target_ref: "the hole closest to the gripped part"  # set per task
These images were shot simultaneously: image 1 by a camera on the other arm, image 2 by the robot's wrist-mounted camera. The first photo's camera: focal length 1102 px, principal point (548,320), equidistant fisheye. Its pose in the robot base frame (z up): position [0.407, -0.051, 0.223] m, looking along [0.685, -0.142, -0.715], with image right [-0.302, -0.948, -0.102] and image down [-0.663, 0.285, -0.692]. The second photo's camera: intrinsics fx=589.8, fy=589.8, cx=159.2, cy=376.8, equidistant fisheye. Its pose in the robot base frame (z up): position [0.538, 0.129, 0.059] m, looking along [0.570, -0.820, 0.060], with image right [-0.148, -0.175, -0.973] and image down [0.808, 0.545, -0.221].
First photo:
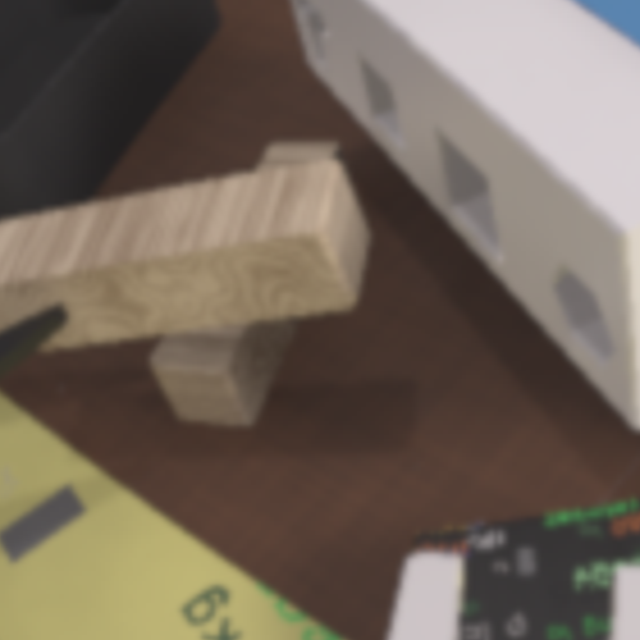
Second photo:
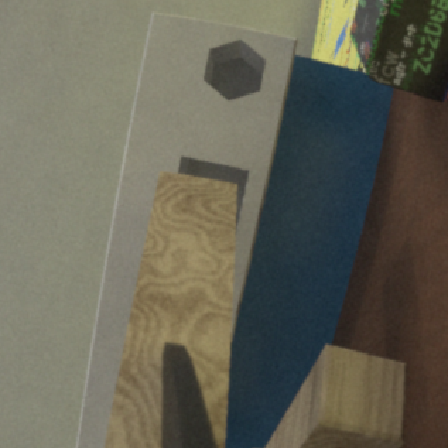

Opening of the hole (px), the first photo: (468,194)
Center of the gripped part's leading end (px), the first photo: (348,232)
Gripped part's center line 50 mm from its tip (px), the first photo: (150,263)
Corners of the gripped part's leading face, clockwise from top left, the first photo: (340,165), (369,233), (356,299), (324,230)
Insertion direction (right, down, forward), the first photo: [0.85, -0.44, 0.30]
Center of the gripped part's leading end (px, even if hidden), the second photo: (193,205)
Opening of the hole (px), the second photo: (208,196)
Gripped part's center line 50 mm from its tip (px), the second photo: (178,323)
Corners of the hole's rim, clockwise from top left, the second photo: (181,156), (250,170), (235,237), (167,223)
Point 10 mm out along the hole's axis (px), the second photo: (207,197)
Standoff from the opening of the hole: 29 mm
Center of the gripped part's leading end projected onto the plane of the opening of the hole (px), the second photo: (199,201)
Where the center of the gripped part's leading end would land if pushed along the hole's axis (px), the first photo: (461,179)

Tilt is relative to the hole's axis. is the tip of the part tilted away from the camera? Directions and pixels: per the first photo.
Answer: no

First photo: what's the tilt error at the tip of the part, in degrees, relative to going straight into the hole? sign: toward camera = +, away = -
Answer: +30°

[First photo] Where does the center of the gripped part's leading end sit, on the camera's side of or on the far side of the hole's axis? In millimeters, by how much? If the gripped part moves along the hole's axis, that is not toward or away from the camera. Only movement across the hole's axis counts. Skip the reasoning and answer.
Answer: 0 mm

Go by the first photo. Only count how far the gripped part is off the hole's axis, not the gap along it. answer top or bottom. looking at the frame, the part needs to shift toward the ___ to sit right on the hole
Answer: bottom

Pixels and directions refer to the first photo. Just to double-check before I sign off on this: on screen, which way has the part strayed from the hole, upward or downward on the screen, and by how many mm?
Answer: Upward, 4 mm
